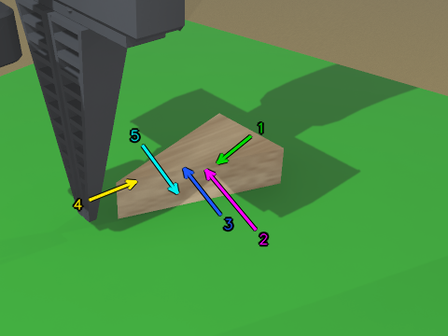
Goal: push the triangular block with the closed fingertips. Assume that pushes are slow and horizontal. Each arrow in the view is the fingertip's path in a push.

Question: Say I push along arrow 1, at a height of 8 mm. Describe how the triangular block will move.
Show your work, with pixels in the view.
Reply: The push goes from [250, 136] to [218, 162].
In the view, it goes mostly left.
The center of mass is at [208, 163]. Projected to the push's height, it's at [208, 170].
The push's line passes through the center of mass.
Pushing left, through the center of mass, slides it with almost no turn.
Answer: It slides along with almost no turn.
